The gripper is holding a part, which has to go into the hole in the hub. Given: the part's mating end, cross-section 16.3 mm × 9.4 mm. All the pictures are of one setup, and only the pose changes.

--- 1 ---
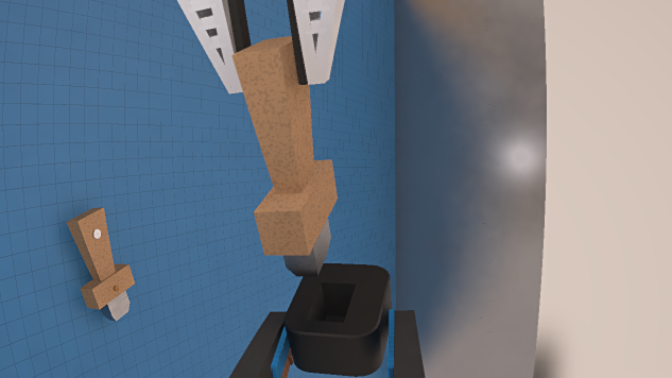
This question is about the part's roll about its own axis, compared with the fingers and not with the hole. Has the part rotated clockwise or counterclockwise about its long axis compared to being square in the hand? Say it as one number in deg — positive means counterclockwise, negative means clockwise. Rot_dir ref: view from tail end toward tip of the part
0
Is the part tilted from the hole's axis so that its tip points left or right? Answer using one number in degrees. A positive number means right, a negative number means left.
2
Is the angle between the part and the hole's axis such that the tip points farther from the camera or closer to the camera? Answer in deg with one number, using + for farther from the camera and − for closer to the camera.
-1
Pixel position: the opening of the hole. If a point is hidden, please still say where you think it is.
(331, 301)
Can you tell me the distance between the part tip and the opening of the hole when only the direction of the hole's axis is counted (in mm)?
12 mm

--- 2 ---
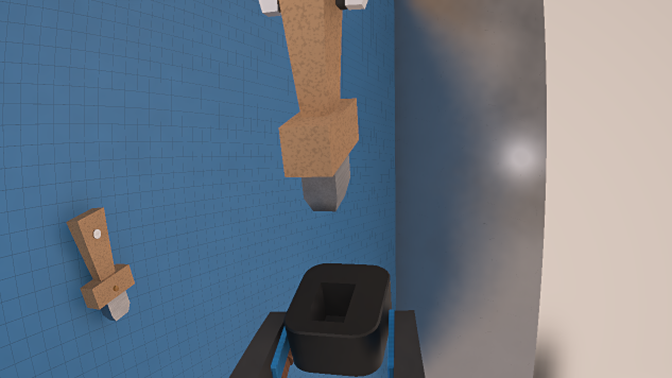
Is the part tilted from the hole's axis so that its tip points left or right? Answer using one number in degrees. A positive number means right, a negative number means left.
-1
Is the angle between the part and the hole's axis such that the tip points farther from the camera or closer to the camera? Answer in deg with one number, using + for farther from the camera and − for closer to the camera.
-3
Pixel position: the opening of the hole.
(331, 301)
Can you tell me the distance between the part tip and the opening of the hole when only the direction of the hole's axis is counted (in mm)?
30 mm

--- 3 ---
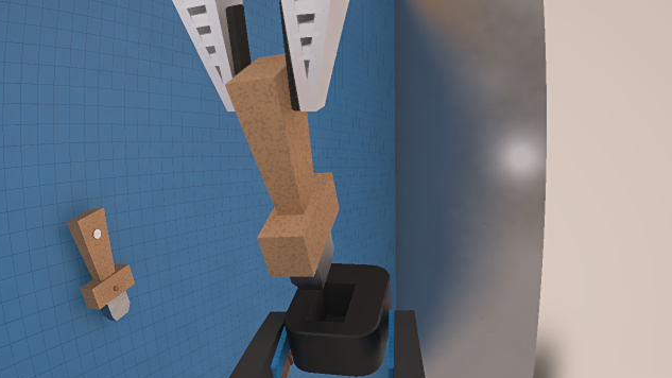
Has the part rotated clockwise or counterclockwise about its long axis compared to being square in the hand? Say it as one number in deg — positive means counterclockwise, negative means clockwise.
12
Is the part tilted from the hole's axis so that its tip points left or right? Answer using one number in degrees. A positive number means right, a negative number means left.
4
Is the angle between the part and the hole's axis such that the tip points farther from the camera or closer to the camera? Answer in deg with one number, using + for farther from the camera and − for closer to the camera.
4
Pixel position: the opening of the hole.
(331, 301)
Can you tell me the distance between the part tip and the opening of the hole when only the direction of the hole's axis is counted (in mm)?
7 mm

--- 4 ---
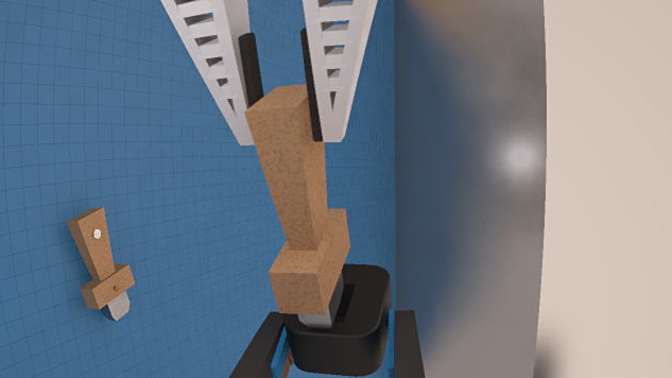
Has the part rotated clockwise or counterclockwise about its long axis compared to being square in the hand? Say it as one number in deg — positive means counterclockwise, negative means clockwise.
0
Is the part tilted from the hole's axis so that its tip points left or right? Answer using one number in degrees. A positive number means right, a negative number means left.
1
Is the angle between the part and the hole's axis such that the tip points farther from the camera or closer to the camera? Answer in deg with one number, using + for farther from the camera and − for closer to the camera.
0
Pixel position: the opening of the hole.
(331, 301)
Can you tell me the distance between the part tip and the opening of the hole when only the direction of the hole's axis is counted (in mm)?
0 mm

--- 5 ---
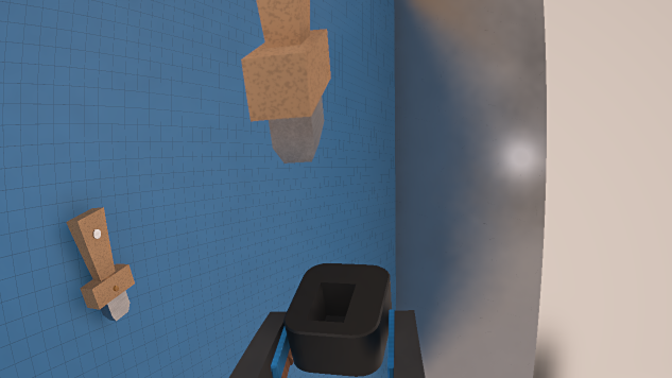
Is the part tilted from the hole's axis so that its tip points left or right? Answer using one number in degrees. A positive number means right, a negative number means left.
0
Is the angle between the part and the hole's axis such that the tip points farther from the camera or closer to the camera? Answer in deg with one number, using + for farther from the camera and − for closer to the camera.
1
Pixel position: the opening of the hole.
(331, 301)
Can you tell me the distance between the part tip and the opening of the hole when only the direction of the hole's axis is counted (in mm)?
52 mm

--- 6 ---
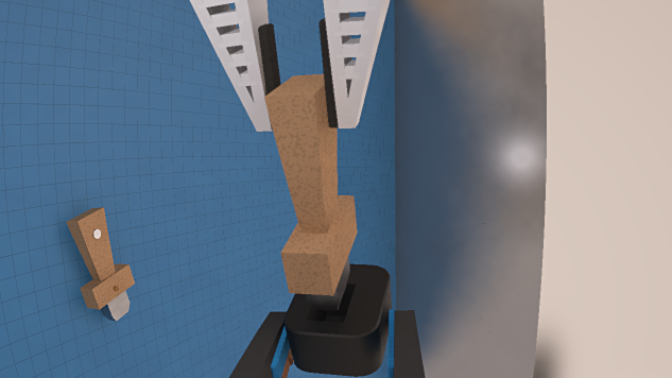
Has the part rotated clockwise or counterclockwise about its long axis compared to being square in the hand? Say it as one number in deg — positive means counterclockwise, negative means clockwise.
0
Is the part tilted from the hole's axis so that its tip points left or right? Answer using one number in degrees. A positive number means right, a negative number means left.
0
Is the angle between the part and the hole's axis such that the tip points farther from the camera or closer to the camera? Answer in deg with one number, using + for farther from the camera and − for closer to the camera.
0
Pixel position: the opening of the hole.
(331, 301)
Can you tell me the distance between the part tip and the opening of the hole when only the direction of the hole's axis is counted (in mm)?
1 mm

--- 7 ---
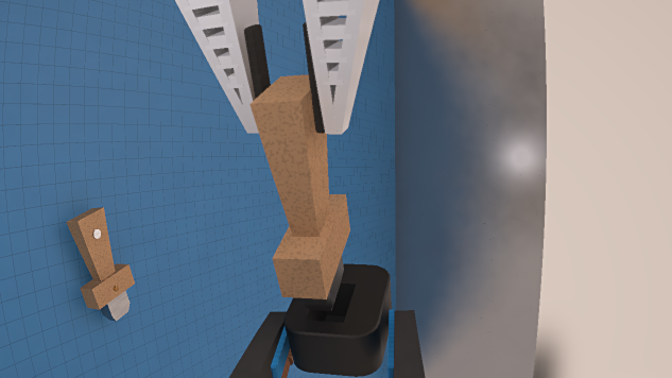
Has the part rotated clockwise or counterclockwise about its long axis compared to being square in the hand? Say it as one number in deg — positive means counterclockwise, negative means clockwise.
8
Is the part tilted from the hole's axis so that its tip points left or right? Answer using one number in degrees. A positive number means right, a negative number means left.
1
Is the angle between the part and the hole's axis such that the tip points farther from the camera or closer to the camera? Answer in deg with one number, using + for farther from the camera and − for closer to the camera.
3
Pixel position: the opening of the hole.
(331, 301)
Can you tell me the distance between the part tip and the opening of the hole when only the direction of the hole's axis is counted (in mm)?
2 mm
